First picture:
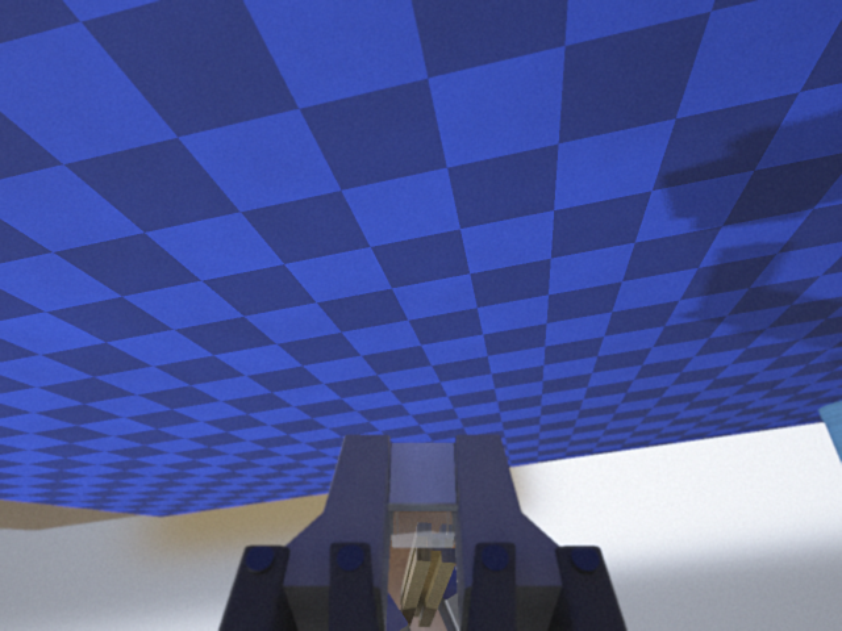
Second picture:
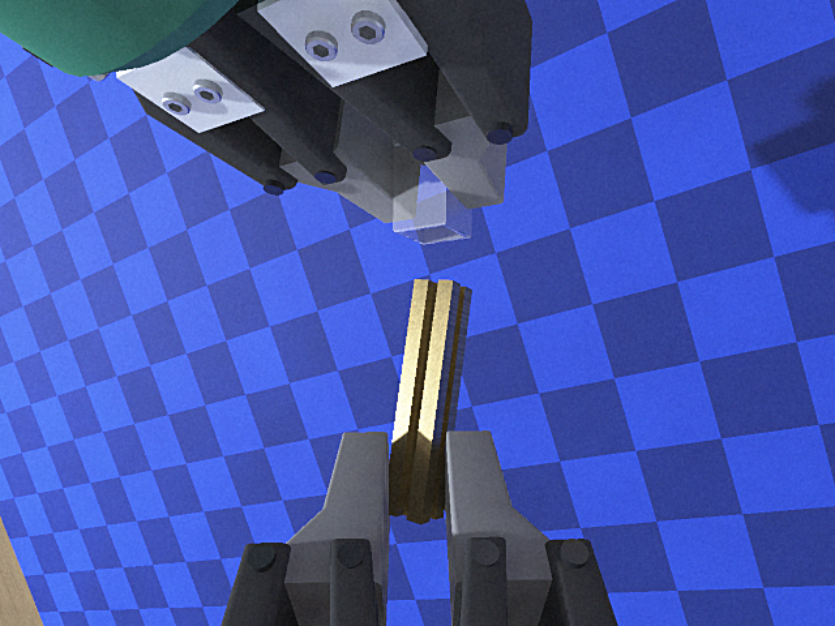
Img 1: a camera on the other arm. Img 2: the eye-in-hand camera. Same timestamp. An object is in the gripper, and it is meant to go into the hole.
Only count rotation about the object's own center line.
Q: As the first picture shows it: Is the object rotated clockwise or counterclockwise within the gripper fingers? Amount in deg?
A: 31 degrees clockwise

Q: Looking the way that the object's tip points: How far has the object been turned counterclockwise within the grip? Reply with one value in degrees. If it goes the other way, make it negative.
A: 31

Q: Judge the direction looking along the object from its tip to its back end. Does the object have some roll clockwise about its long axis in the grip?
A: yes
